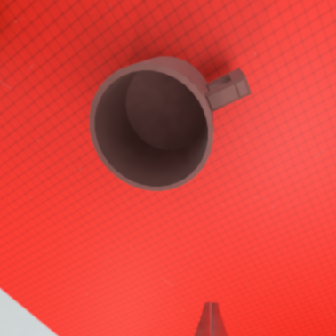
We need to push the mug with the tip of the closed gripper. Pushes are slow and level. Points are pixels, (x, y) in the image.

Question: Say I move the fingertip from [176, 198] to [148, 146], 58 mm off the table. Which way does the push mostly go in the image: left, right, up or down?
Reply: up

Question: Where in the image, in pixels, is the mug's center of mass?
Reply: [169, 113]

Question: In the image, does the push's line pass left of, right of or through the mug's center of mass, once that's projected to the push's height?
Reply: Left of it

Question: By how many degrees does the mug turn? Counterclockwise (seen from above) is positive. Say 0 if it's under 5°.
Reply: -16
